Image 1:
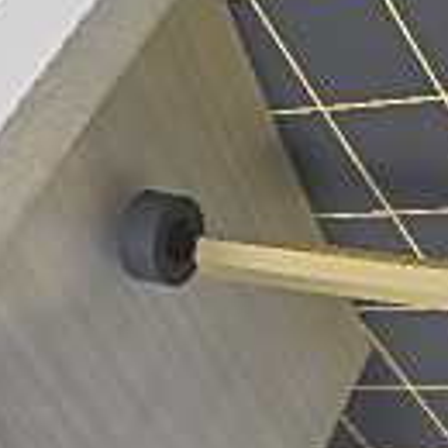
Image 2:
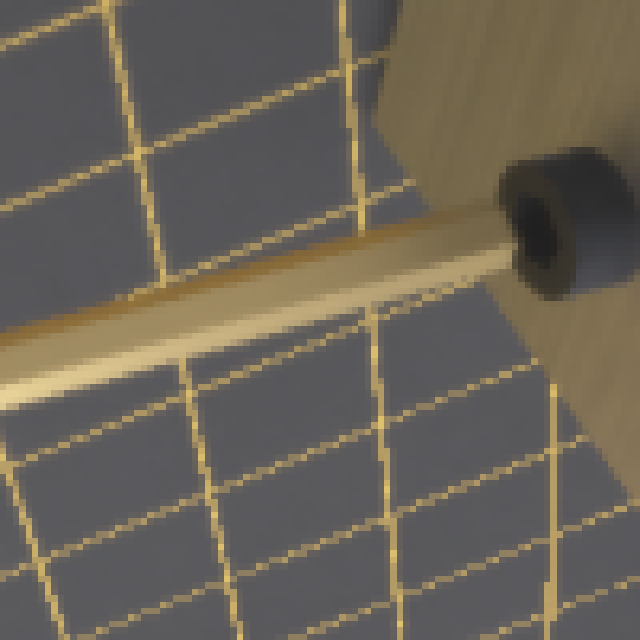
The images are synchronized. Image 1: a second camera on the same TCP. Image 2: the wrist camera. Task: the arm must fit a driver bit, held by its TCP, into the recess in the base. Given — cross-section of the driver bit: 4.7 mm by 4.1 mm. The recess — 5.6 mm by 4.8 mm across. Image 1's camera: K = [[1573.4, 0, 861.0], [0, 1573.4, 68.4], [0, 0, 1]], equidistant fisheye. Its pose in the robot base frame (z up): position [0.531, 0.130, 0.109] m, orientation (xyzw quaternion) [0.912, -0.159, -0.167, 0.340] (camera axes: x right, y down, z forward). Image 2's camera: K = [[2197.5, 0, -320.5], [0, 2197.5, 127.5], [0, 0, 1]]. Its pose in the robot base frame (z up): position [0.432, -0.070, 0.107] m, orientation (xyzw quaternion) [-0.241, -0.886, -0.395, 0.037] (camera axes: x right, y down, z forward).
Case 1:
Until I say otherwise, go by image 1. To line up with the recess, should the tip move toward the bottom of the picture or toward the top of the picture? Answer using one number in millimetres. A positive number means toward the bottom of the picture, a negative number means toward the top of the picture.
-1
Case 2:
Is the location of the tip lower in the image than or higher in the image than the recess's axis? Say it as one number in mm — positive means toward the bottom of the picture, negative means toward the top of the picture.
1
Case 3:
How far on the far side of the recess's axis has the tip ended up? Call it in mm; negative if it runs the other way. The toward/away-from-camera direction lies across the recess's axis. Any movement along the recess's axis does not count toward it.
1
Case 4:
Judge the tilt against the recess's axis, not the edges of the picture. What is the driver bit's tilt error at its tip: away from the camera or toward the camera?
The tip is off by 2° away from the camera.
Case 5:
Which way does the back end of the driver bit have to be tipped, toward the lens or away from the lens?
Away from the lens
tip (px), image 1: (205, 252)
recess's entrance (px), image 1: (179, 241)
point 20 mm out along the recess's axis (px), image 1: (344, 270)
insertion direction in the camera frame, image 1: [-0.98, -0.09, 0.18]
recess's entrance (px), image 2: (535, 231)
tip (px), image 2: (500, 231)
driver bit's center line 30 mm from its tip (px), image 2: (68, 352)
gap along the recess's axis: 3 mm
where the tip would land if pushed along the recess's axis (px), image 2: (540, 221)
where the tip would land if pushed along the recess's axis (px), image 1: (182, 248)
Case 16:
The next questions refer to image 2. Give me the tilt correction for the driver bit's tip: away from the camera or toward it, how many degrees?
Away from the camera, 2°
